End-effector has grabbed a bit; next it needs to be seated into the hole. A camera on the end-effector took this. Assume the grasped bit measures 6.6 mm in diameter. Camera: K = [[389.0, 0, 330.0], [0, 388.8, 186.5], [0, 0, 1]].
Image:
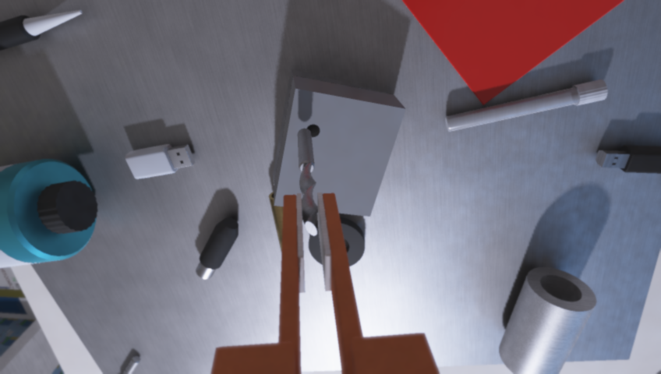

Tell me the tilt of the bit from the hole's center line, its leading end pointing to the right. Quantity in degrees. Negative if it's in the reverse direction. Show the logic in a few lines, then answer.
Leading end at (304, 134)
50 mm back along its center line: (308, 194)
If it were straight, that would be at (314, 188)
The difference has a component of 6.5 px to the left
At about 2.74 px/mm, that's 6.5 / 2.74 = 2.4 mm
Its tail end leans asin(2.4 / 50) = 3° that way, so its leading end points to the right
Answer: 3
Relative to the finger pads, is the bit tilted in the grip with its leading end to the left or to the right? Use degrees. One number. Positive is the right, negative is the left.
0
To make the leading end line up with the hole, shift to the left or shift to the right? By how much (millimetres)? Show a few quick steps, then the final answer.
Leading end at (304, 134), hole at (313, 130)
Gap along the axis ≈ 4.4 mm
Pushed straight in, it lands at (303, 130)
Its miss has a component of 9.0 px to the left
Scale that way ≈ 2.07 px/mm
Offset = 9.0 / 2.07 = 4.3 mm
Answer: 4.3 mm right
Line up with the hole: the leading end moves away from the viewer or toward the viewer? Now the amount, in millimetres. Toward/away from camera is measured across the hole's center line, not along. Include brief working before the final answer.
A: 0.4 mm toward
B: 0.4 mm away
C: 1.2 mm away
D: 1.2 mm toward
Leading end at (304, 134), hole at (313, 130)
Gap along the axis ≈ 4.4 mm
Pushed straight in, it lands at (303, 130)
Its miss has a component of 2.3 px toward the viewer
Scale that way ≈ 1.92 px/mm
Offset = 2.3 / 1.92 = 1.2 mm
Answer: C
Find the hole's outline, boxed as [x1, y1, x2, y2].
[306, 124, 320, 137]
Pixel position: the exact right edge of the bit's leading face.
(309, 133)
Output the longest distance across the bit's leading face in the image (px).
11
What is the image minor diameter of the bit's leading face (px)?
10
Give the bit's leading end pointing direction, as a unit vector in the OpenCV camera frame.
[-0.09, -0.56, 0.82]
